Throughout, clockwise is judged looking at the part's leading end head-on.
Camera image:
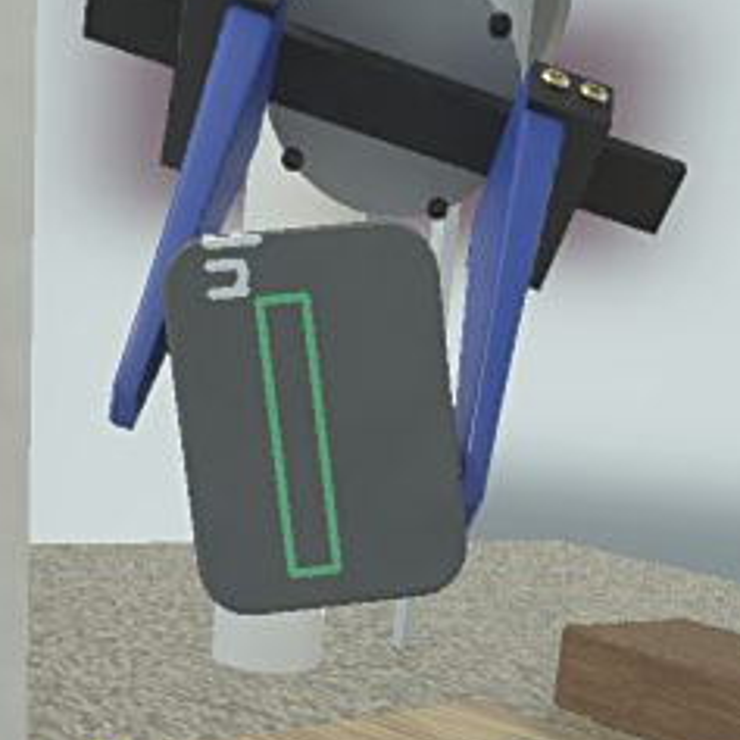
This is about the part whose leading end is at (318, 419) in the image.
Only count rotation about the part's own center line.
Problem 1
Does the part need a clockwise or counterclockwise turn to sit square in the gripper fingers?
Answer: Clockwise
